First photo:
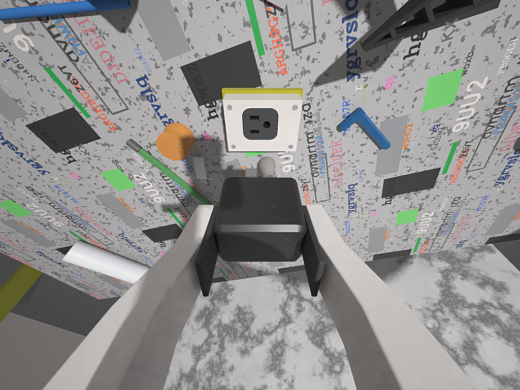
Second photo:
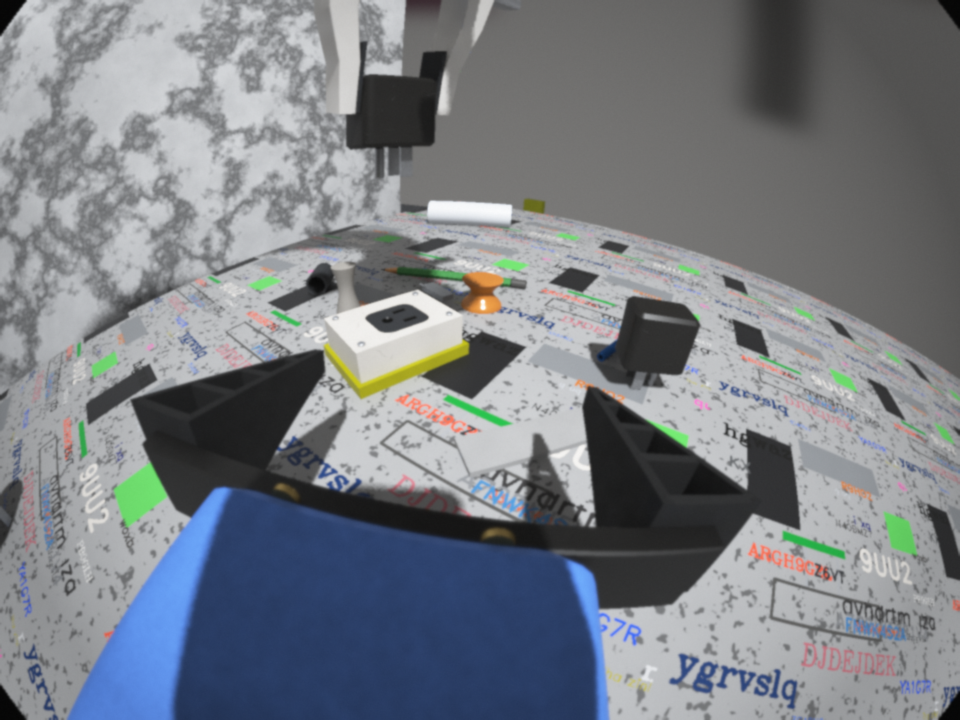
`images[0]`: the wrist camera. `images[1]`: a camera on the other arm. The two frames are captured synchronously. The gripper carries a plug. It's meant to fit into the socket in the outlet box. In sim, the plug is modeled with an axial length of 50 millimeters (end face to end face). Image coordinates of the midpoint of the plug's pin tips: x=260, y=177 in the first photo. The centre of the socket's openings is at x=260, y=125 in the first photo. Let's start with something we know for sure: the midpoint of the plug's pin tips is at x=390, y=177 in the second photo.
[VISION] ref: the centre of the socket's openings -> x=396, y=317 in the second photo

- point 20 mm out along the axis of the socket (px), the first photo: x=260, y=135
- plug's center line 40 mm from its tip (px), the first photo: x=260, y=229
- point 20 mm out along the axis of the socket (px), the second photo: x=394, y=284
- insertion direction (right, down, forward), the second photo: [-0.05, 0.83, 0.55]
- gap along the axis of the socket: 78.0 mm
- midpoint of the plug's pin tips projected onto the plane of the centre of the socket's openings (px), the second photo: x=396, y=317
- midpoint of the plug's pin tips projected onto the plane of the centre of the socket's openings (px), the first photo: x=260, y=125
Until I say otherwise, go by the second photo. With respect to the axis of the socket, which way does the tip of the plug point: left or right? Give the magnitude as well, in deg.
0°
